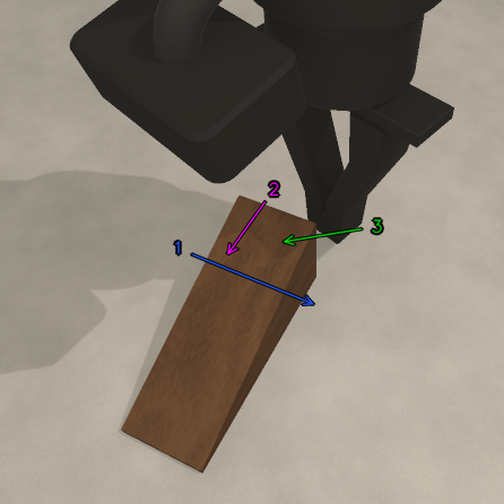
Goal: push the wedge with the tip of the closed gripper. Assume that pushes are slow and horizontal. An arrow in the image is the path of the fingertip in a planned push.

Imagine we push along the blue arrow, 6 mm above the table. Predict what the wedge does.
It slides, and turns clockwise by about 55° (seen from above).
